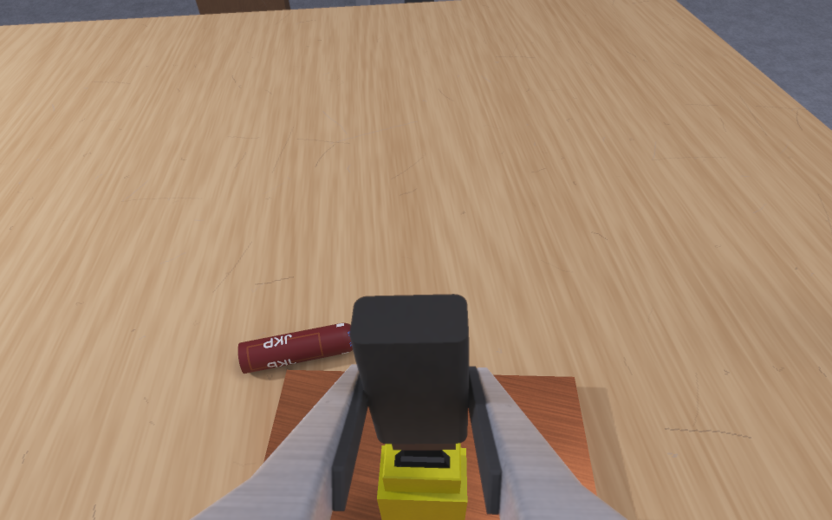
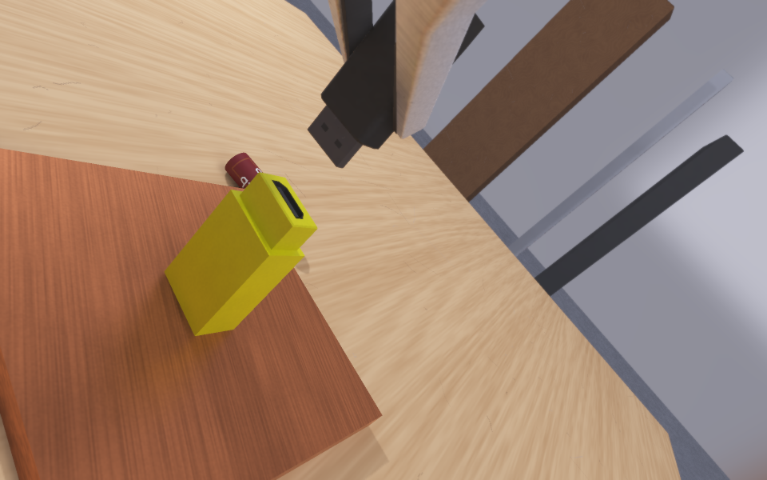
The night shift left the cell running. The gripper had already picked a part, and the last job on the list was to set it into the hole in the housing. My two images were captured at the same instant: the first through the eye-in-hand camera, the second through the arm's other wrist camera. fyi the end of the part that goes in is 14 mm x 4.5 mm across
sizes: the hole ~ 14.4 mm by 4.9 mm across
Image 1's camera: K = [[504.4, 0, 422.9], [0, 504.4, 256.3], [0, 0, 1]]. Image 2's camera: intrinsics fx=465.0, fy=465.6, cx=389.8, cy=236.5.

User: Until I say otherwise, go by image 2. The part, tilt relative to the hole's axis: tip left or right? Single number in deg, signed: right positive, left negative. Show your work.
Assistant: Tip at (326, 149)
20 mm back along its center line: (376, 88)
If it were straight, that would be at (378, 90)
The difference has a component of 2.8 px left
At about 4.27 px/mm, that's 2.8 / 4.27 = 0.7 mm
Its upper end leans asin(0.7 / 20) = 2° that way, so its tip points right
Answer: 2

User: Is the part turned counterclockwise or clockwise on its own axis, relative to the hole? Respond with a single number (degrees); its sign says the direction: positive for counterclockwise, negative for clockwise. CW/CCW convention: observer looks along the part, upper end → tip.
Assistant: 1

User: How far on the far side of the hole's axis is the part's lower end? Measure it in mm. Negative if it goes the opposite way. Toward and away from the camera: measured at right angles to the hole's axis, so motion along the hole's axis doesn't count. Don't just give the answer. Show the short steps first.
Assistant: Image 2: tip at (326, 149), hole at (289, 199)
Image 1: tip at (424, 440), hole at (422, 458)
Let g be the gap along the axis, d the offset away from image 2's camera, and s the offset to the right in image 2
s ≈ -1.4 mm
In image 2 it looks 15.8 mm out along the axis: 0.9 g + 0.44 d = 15.8
In image 1 it looks 3.6 mm out along the axis: 0.37 g + 0.8 d + 0.47 s = 3.6
Solving: g = 19.3 mm, d = -3.6 mm
Answer: -3.6

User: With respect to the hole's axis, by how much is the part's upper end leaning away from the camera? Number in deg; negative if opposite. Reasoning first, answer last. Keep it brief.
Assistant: If it were straight, the part would be seen about 71° from end-on
It's seen about 72° from end-on
Its upper end leans 72 - 71 = 1° away from the camera, so its tip points towards the camera
Answer: 1

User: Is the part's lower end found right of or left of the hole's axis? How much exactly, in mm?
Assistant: left, 1.4 mm

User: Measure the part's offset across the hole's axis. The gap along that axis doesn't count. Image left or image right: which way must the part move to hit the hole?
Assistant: Image right
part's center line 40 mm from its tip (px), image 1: (412, 340)
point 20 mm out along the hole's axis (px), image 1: (421, 423)
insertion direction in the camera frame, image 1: [0.01, 0.69, 0.73]
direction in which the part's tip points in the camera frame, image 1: [0.05, 0.69, 0.73]
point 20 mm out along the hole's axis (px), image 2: (334, 148)
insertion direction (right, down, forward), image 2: [-0.68, 0.64, 0.36]
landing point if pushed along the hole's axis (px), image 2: (281, 200)
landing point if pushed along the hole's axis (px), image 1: (425, 472)
